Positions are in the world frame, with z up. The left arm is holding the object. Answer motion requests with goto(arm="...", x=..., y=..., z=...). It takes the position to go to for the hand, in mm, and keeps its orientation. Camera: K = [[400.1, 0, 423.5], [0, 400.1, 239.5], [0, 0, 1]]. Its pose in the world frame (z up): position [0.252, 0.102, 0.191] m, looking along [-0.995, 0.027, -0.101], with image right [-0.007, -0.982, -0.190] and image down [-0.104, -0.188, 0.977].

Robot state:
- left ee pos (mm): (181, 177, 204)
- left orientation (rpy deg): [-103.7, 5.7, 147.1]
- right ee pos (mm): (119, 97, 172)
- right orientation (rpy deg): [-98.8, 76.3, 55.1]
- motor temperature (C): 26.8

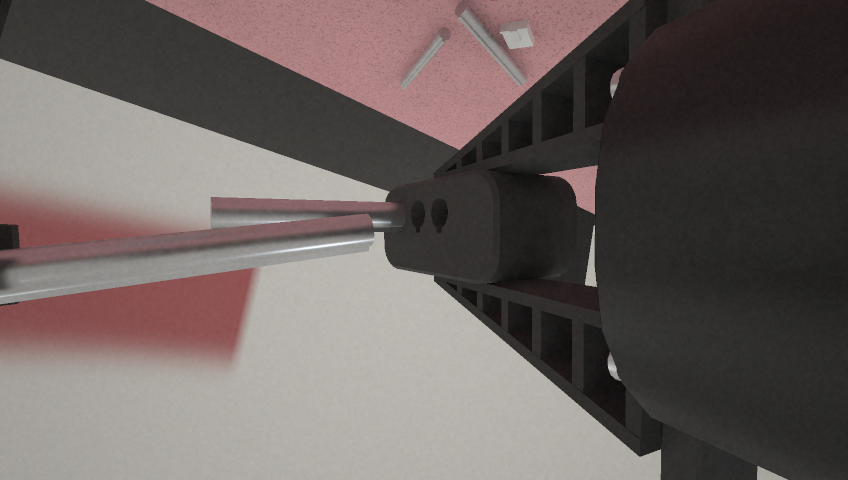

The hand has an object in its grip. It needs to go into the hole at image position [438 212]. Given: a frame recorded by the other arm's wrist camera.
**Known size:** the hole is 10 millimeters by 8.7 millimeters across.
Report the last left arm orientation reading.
[-103.7, 5.7, 147.1]

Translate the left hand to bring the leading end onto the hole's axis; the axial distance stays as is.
goto(arm="left", x=182, y=178, z=199)
